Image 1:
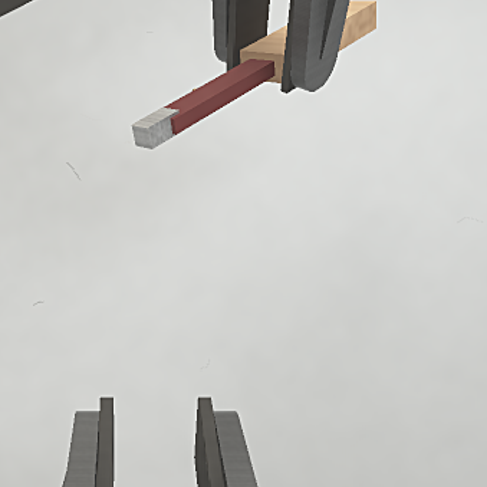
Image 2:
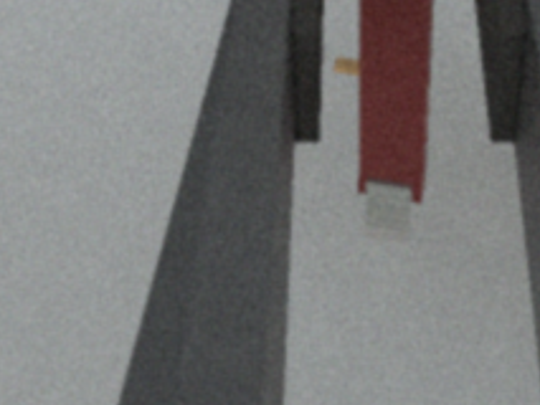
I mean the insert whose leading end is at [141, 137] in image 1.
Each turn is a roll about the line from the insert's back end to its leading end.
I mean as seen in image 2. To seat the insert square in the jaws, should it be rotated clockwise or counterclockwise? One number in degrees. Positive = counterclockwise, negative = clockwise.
11
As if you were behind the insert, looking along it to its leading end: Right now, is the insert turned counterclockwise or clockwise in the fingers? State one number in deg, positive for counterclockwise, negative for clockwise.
-11
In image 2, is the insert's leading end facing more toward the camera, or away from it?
Away
